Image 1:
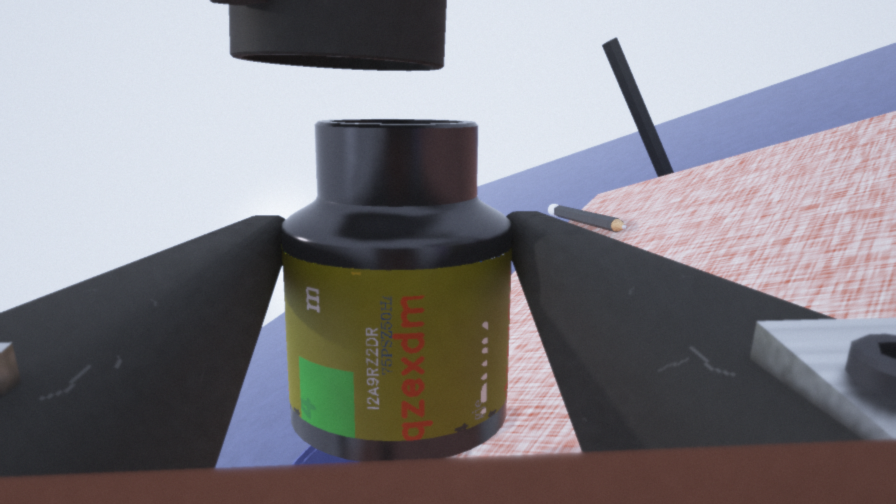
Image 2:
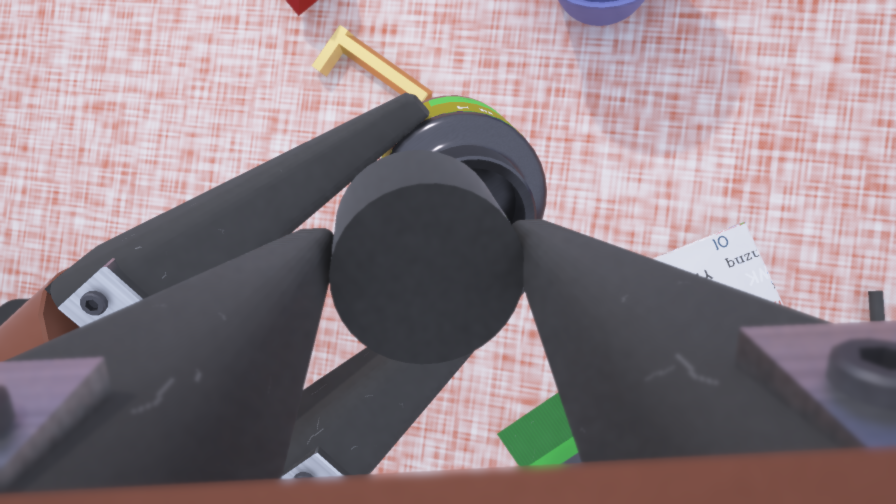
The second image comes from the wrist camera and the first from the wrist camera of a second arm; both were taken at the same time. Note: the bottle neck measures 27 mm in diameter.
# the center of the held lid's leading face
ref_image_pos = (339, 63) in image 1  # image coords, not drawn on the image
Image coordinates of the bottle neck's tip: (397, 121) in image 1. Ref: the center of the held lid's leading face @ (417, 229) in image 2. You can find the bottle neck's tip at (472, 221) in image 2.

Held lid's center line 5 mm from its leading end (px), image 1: (340, 28)
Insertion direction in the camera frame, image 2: [-0.08, -0.34, 0.94]
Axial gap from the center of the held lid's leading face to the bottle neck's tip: 8.7 mm
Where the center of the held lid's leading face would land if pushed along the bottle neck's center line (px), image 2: (415, 216)
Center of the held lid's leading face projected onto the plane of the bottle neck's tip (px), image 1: (341, 122)
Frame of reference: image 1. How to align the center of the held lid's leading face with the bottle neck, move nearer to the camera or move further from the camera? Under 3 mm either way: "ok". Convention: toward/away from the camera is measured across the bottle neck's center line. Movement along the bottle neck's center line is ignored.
Further
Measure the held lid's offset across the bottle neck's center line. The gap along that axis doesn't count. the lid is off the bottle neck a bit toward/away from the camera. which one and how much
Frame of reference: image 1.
toward, 8.0 mm
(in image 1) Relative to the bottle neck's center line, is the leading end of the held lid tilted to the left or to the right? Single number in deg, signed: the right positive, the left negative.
-2
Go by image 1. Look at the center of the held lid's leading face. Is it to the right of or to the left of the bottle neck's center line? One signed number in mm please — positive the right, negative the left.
-8.8
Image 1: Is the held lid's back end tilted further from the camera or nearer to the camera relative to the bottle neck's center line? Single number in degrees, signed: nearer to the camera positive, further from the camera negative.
-1
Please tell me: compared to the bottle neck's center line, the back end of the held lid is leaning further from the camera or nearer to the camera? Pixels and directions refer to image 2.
Further
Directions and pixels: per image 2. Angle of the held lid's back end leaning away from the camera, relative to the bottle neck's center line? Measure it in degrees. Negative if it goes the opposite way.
+2
